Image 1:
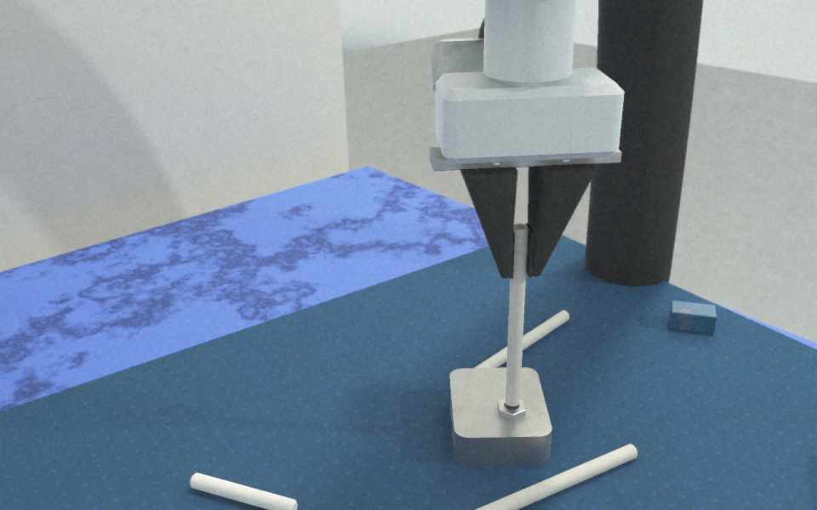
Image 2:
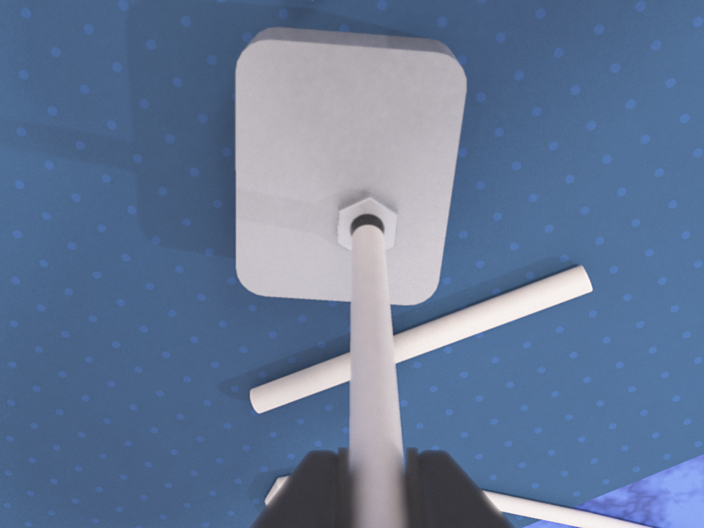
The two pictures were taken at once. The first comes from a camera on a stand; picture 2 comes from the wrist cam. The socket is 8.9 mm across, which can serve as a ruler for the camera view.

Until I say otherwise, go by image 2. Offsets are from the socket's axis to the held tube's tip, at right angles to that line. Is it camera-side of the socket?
No.

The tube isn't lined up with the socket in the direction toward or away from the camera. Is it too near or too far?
Too far

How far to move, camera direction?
1.3 mm toward the camera.
